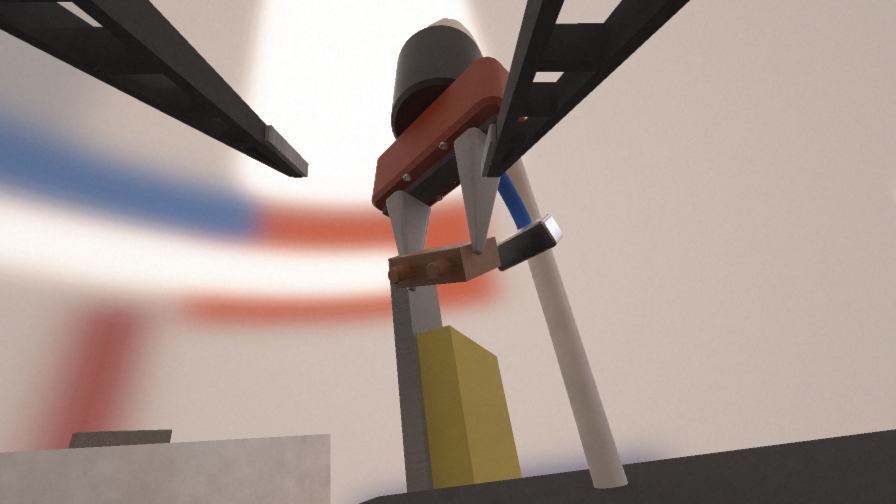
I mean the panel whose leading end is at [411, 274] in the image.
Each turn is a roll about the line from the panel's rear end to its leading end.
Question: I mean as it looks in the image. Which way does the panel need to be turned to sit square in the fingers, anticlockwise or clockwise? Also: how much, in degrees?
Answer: 18 deg anticlockwise
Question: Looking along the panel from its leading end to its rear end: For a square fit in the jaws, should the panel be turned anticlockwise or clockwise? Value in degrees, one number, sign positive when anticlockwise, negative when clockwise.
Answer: 18
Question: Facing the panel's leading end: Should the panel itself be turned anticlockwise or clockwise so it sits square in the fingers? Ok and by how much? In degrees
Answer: 18 deg anticlockwise
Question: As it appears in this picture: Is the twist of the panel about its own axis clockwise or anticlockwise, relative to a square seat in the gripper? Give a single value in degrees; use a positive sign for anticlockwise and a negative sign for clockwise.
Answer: -18
